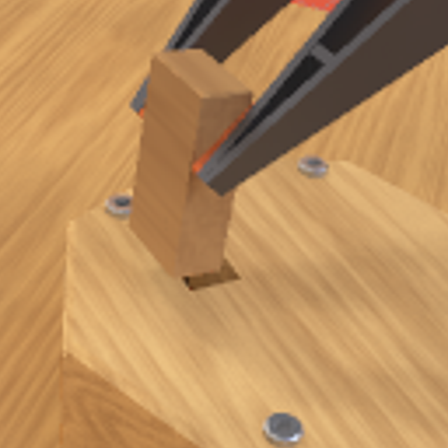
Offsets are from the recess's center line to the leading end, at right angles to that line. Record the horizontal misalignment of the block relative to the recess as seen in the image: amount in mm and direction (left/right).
4 mm left
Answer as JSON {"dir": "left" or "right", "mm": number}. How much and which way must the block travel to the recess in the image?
{"dir": "right", "mm": 4}
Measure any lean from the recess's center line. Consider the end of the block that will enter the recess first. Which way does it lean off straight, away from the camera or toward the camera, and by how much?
Toward the camera, 5.7°
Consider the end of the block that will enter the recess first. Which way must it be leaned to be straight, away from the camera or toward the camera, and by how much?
Away from the camera, 5.7°
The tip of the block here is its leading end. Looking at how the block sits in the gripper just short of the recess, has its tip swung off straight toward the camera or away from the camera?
Its tip has swung 5.7° toward the camera.
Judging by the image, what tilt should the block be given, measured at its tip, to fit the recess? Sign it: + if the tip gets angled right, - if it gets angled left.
2.3°
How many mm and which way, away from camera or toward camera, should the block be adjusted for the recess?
8 mm away from the camera.
